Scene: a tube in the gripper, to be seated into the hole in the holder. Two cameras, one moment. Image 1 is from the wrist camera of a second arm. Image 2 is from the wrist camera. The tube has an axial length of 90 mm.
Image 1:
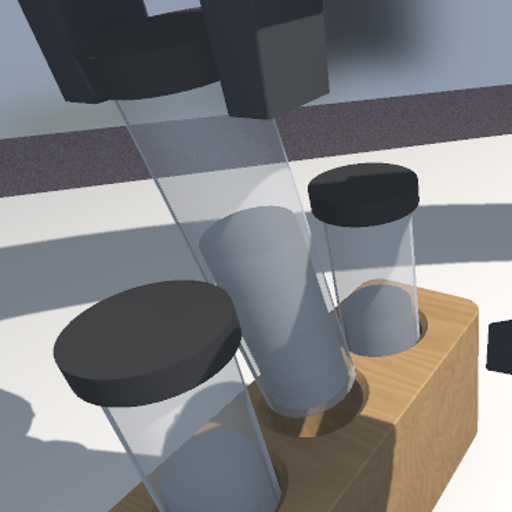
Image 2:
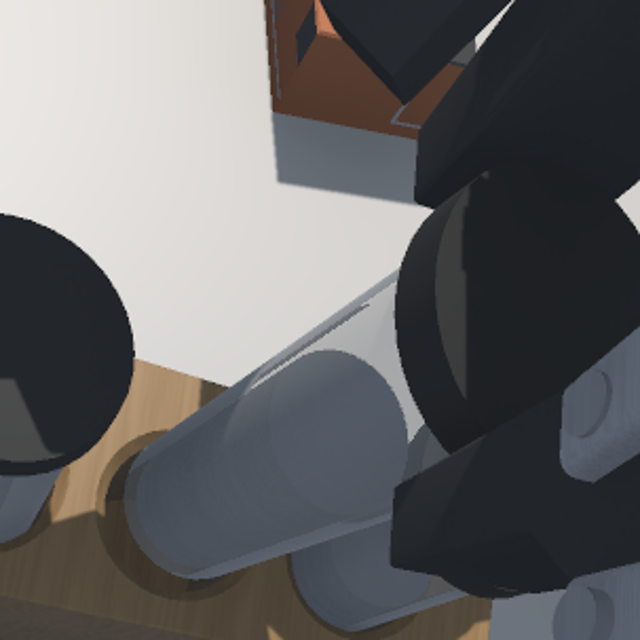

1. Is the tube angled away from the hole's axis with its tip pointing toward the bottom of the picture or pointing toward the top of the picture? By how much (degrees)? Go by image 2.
up, 3 deg
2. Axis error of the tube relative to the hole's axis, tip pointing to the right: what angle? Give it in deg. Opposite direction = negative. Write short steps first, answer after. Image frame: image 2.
Tip at [191, 507]
50 mm back along its center line: [341, 432]
If it were straight, that would be at [301, 407]
The difference has a component of 41.3 px to the right
At about 7.02 px/mm, that's 41.3 / 7.02 = 5.9 mm
Its rear end leans asin(5.9 / 50) = 7° that way, so its tip points to the left
Answer: -7
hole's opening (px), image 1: [314, 396]
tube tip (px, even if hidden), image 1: [310, 383]
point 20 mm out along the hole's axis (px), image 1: [301, 341]
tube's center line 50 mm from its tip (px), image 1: [248, 230]
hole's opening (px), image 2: [181, 514]
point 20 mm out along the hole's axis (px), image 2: [216, 483]
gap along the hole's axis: 5.1 mm
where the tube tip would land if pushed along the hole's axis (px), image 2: [182, 515]
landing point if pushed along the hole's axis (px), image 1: [314, 396]
